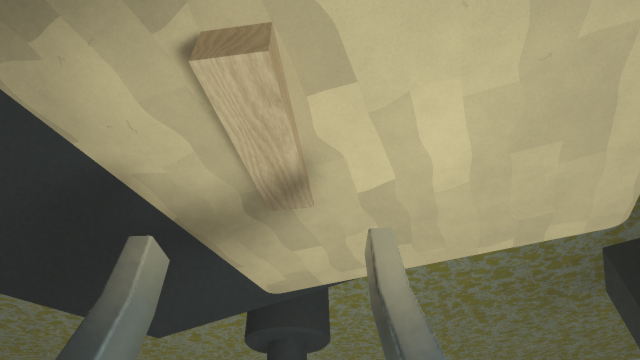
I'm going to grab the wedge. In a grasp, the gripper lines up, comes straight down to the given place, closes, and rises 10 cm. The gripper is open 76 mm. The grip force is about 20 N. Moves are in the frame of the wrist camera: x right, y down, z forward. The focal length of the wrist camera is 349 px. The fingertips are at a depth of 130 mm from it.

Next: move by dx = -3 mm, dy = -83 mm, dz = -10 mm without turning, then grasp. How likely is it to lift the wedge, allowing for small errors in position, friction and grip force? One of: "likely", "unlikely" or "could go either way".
could go either way
